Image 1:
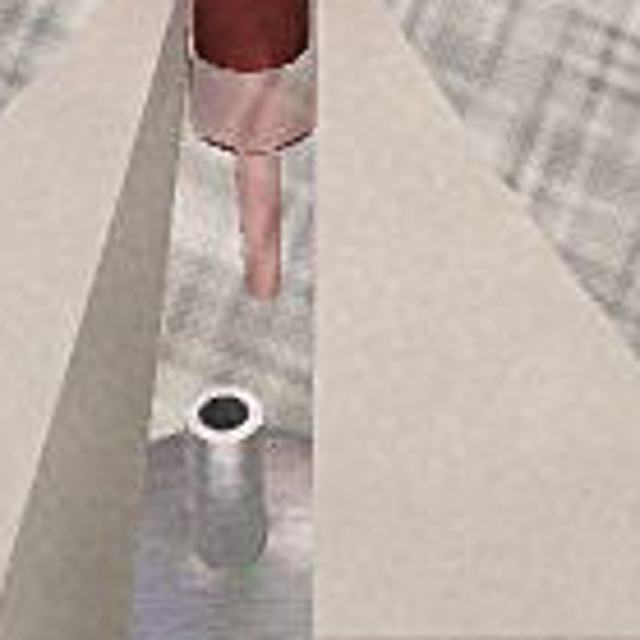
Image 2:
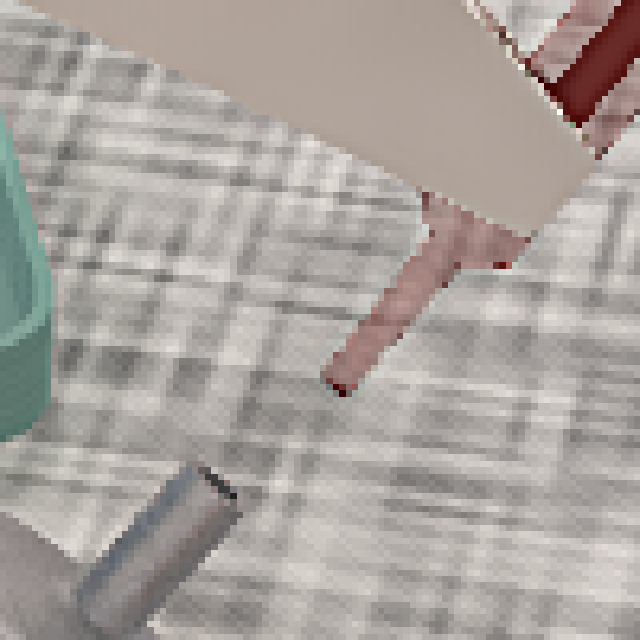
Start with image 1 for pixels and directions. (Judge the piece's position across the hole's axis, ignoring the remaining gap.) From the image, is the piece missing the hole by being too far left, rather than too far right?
No
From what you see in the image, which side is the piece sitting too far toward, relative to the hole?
The right
